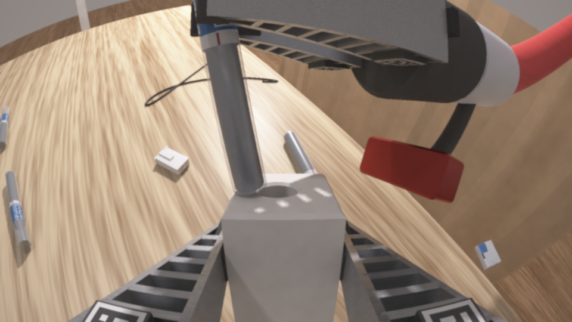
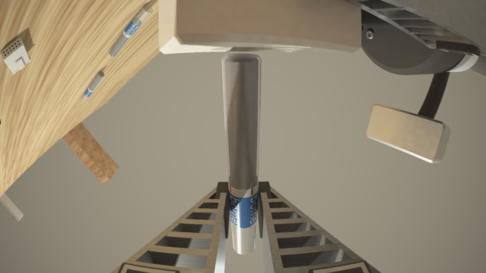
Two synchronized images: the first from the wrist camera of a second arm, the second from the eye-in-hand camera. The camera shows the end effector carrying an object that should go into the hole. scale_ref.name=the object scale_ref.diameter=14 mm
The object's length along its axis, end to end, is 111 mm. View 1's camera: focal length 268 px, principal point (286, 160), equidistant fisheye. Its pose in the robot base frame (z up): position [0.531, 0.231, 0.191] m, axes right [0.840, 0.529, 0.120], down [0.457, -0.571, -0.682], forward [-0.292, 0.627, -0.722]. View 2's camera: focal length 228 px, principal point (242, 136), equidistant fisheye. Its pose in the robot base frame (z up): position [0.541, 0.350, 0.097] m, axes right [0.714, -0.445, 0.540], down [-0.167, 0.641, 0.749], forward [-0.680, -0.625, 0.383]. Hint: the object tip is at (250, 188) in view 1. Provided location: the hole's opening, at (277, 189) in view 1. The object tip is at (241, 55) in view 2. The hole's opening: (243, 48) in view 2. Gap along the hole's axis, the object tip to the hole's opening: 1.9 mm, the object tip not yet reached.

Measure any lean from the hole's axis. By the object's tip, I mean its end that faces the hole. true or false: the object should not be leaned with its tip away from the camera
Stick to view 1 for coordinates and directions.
true
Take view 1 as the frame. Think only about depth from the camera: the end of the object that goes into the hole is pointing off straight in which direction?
Away from the camera
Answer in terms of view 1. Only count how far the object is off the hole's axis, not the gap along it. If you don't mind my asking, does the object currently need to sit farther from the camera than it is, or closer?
farther
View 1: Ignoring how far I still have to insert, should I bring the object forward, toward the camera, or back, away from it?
I should bring it back.
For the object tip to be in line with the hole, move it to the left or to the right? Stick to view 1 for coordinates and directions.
Right
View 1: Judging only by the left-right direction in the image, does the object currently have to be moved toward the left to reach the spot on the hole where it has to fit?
No
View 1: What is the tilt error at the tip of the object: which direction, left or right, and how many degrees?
Right, 10°
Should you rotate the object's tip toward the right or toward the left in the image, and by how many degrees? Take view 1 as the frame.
Toward the left, 10°
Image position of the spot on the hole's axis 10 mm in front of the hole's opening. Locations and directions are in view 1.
(277, 166)
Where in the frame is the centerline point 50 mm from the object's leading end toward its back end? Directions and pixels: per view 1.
(223, 62)
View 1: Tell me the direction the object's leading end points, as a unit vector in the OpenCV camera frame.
[0.17, 0.93, 0.32]
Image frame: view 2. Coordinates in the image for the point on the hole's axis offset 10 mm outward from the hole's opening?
(243, 81)
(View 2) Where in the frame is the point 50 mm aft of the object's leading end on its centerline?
(243, 170)
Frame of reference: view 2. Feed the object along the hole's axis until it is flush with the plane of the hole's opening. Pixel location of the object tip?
(241, 50)
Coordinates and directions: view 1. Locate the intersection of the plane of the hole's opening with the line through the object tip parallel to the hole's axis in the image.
(250, 192)
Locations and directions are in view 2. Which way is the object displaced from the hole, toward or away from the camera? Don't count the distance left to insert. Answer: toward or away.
away
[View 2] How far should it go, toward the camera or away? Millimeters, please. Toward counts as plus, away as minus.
+11.5 mm
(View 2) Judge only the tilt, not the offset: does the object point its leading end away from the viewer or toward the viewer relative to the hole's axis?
Toward
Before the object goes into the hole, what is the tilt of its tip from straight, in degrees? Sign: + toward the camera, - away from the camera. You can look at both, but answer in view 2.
+11°
